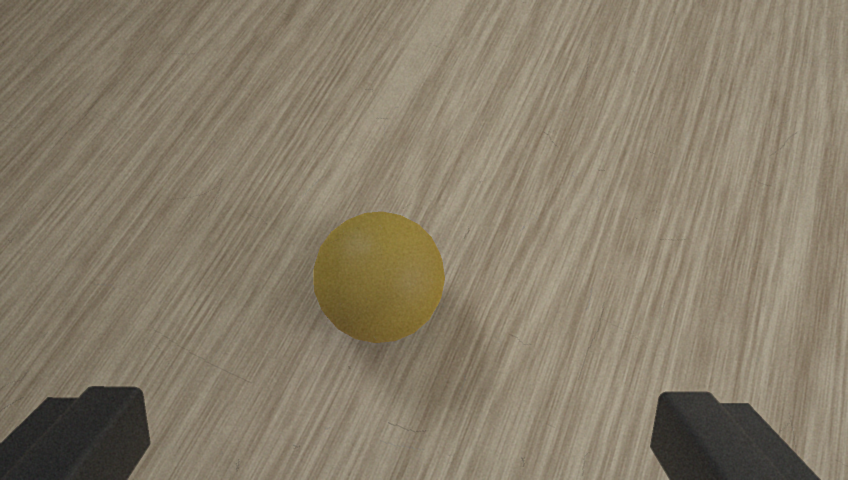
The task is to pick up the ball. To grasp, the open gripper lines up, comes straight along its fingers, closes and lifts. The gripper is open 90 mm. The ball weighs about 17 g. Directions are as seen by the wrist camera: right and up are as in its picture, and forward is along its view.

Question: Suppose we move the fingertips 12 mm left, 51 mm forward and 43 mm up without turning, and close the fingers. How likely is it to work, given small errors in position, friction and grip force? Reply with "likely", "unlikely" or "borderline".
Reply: unlikely

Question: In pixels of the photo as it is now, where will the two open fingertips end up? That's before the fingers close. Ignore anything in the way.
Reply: [195, 195] and [534, 201]

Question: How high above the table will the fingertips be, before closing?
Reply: 42 mm
